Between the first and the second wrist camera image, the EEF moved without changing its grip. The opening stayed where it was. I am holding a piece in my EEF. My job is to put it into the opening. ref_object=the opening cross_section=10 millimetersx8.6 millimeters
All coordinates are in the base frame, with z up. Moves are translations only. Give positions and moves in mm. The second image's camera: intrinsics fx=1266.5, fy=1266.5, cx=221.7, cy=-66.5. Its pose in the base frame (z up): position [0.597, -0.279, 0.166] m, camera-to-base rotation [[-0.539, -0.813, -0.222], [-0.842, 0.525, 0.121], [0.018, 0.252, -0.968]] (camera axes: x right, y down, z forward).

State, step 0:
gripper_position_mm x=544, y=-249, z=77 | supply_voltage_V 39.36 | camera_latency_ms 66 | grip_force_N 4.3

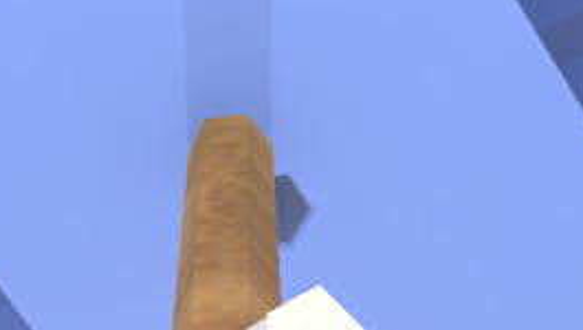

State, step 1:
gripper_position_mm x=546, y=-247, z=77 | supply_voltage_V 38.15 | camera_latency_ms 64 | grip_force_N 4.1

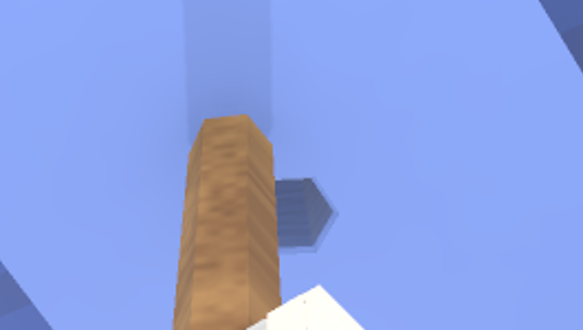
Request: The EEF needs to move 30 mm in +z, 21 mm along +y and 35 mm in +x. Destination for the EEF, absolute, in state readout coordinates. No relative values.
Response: x=581, y=-226, z=107
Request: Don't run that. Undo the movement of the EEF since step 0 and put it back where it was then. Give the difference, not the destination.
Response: x=-2, y=-2, z=0
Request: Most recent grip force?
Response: 4.1 N
